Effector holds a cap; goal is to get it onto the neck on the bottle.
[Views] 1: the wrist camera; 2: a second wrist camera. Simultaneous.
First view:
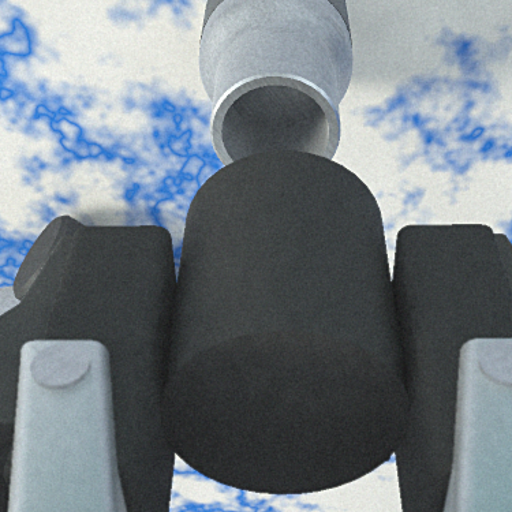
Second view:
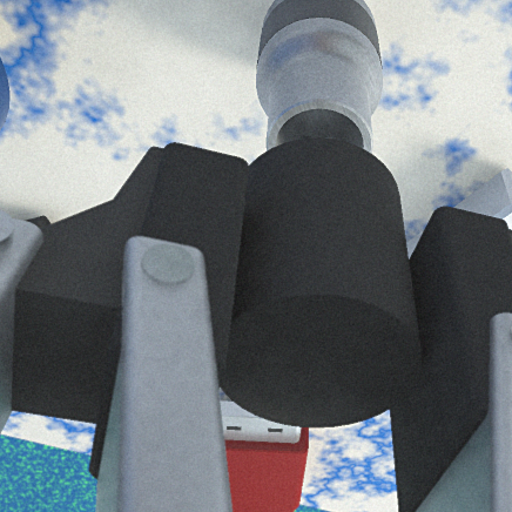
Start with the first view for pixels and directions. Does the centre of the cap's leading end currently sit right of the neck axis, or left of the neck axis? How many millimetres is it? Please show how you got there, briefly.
Leading end at (284, 233), neck at (275, 133)
Gap along the axis ≈ 17.3 mm
Pushed straight on, it lands at (283, 149)
Its miss has a component of 8.5 px right
Scale that way ≈ 7.96 px/mm
Offset = 8.5 / 7.96 = 1.1 mm
So: right, 1.1 mm

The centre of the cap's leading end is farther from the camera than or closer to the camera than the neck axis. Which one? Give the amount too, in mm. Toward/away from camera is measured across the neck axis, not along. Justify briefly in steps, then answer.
The first view: leading end at (284, 233), neck at (275, 133)
The second view: leading end at (317, 205), neck at (319, 146)
Let g be the gap along the axis, d the offset away from the first view's camera, and s the offset to the right in the first view
s ≈ 1.1 mm
In the first view it looks 10.9 mm out along the axis: 0.52 g + 0.86 d - 0.01 s = 10.9
In the second view it looks 7.8 mm out along the axis: 0.57 g - 0.79 d - 0.24 s = 7.8
Solving: g = 17.3 mm, d = 2.2 mm
So: farther, 2.2 mm
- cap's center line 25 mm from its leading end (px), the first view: (285, 404)
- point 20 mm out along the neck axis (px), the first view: (274, 231)
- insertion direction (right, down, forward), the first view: [-0.01, -0.66, 0.75]
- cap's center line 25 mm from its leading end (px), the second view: (317, 353)
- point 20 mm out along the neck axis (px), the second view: (319, 233)
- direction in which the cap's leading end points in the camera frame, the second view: [-0.01, -0.66, 0.75]
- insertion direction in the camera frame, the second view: [-0.01, -0.66, 0.75]
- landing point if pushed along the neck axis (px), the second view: (317, 133)
